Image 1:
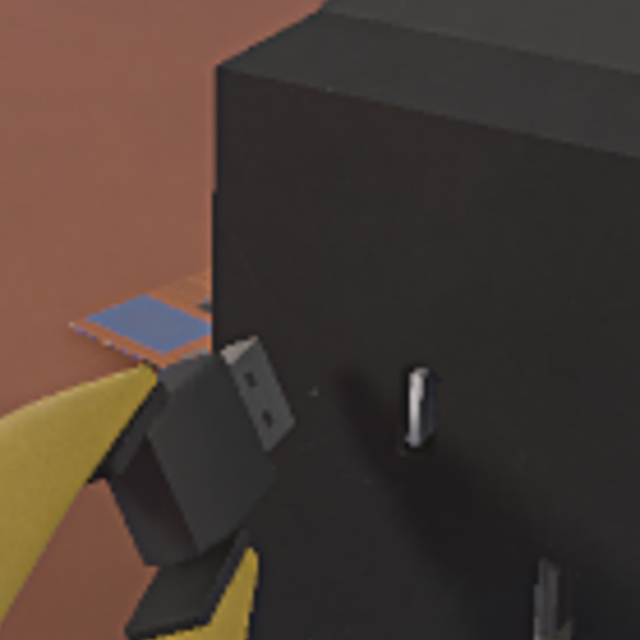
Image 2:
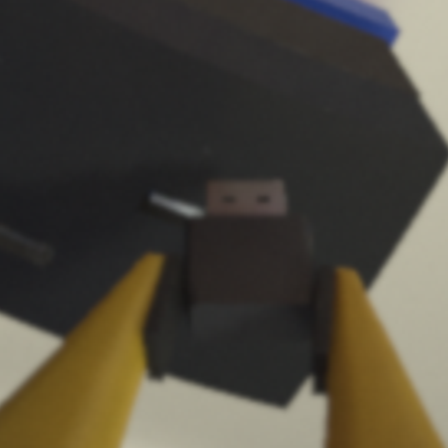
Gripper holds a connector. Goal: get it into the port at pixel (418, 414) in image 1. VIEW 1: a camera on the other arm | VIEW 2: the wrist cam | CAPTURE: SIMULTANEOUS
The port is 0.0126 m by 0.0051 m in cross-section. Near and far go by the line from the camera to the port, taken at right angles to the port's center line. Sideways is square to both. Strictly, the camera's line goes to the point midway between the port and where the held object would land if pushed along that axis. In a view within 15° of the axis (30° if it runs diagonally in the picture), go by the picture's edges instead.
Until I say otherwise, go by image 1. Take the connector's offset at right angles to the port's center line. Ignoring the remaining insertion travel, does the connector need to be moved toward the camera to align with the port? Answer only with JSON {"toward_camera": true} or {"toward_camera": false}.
{"toward_camera": true}
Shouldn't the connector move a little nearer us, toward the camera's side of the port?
Yes
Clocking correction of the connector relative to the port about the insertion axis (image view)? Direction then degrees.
CW 27 deg
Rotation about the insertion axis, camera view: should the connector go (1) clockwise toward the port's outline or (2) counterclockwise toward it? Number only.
1
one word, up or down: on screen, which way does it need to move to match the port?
down
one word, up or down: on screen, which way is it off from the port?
up
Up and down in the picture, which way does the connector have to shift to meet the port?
Down
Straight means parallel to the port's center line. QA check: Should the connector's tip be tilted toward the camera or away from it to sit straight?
The tip should be tilted 5° toward the camera.
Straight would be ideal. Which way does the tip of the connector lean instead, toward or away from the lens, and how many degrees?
Away from the lens, 5°
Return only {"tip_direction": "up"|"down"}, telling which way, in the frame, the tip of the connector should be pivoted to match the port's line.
{"tip_direction": "down"}
